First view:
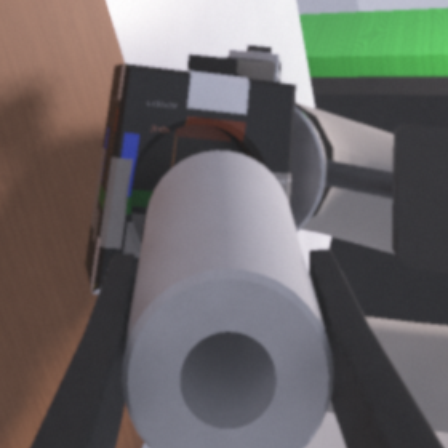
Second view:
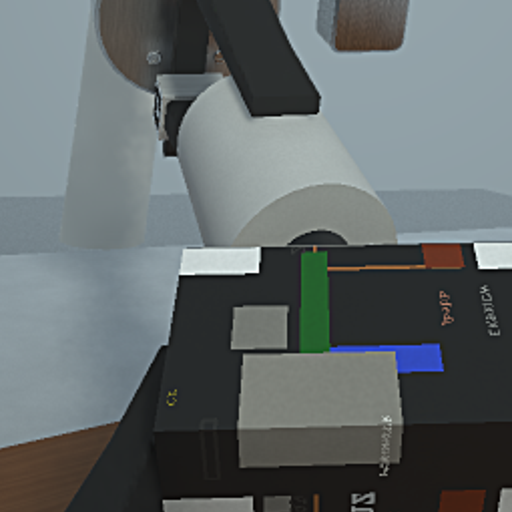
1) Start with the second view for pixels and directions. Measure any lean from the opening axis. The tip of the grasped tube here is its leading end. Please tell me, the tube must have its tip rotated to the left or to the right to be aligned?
To the left.
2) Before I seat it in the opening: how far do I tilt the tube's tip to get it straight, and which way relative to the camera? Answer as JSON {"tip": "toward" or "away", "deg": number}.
{"tip": "away", "deg": 11}
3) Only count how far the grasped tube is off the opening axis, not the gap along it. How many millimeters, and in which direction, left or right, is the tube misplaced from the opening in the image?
3.6 mm, left
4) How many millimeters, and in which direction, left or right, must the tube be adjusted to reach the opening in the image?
3.6 mm, right
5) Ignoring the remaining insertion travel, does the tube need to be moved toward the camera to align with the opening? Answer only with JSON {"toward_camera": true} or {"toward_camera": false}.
{"toward_camera": false}
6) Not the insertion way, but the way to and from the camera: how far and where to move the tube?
1.7 mm farther from the camera
